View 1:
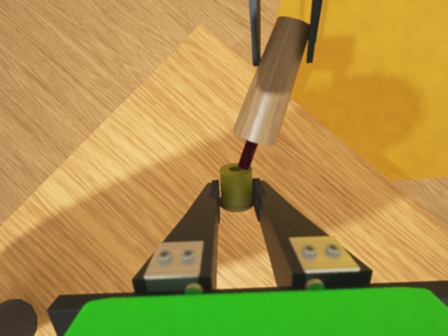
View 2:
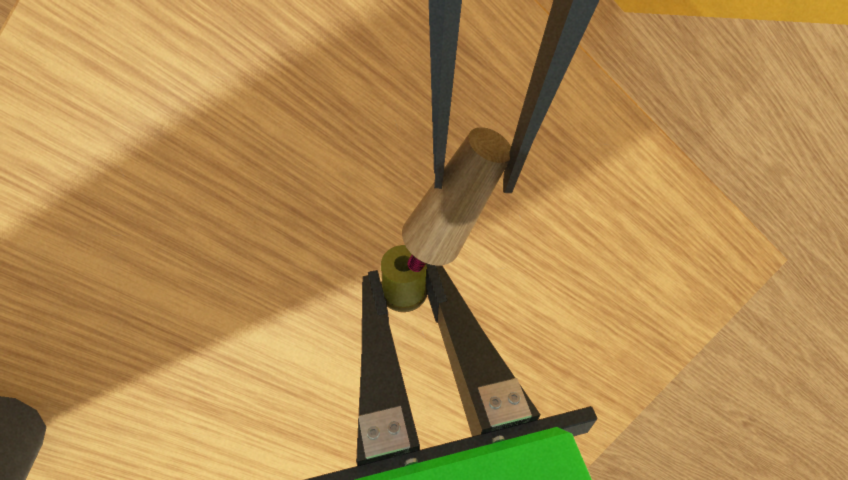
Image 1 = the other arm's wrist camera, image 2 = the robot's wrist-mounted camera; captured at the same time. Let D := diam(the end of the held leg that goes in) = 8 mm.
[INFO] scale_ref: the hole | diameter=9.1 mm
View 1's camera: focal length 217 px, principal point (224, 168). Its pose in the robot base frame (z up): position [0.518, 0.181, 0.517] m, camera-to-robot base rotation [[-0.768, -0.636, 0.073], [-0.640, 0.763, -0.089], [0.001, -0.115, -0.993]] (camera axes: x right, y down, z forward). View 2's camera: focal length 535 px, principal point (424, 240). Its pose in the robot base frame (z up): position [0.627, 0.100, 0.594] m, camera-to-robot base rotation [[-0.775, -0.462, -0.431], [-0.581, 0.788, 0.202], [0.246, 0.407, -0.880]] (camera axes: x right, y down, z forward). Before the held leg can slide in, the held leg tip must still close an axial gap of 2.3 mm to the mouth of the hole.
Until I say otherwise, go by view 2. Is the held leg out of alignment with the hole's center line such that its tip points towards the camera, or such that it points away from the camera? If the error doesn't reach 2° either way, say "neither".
neither
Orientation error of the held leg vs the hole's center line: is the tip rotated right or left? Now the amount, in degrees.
Left, 18.4°
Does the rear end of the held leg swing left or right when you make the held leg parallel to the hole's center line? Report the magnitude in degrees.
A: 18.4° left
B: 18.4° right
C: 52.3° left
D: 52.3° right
A
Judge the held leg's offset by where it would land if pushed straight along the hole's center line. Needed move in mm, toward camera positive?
-2.4 mm
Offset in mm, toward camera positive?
2.4 mm
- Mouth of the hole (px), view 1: (235, 168)
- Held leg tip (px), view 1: (243, 167)
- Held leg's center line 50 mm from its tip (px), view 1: (272, 85)
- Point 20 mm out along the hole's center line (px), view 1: (235, 138)
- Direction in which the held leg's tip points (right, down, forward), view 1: [-0.27, 0.87, 0.41]
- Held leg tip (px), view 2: (415, 265)
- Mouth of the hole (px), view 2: (403, 263)
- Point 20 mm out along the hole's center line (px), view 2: (403, 238)
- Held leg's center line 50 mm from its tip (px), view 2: (458, 196)
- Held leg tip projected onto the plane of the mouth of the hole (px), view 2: (415, 268)
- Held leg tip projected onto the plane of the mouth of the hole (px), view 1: (243, 170)
